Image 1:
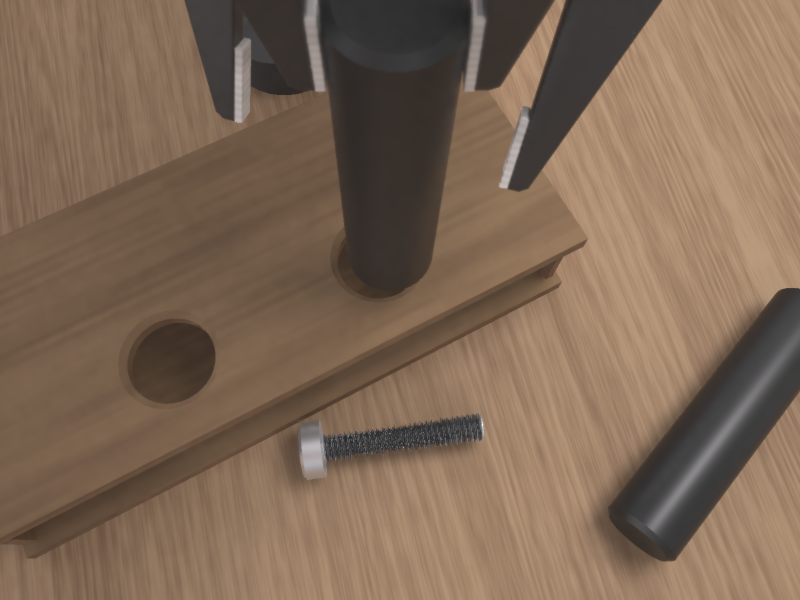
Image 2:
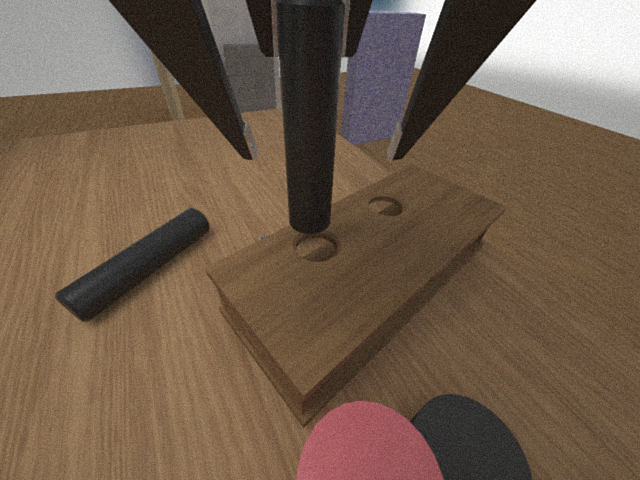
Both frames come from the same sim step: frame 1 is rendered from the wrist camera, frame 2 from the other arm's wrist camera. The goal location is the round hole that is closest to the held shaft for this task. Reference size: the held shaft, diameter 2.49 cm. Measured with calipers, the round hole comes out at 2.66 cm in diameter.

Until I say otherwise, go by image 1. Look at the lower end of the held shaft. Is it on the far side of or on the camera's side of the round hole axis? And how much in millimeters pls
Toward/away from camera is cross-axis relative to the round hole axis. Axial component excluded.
5.1 mm to the camera's side

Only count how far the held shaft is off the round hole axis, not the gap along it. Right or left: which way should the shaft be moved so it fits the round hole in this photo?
left

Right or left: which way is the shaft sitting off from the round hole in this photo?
right

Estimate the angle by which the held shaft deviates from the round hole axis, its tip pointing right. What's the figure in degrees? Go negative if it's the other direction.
-1

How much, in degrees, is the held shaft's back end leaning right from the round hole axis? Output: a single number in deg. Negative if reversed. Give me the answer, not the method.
+1
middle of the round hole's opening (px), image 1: (378, 256)
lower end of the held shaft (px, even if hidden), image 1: (390, 253)
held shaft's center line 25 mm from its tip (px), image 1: (390, 216)
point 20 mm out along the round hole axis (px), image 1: (377, 229)
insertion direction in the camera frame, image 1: [0.00, 0.34, 0.94]
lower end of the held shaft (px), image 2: (309, 222)
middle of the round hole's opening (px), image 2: (316, 244)
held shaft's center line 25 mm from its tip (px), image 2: (309, 187)
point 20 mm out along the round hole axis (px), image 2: (317, 219)
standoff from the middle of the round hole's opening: 14.1 mm
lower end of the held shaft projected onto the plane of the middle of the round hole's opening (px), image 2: (309, 239)
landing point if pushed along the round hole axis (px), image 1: (390, 271)

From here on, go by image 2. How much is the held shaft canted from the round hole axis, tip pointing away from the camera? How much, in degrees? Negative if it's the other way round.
0
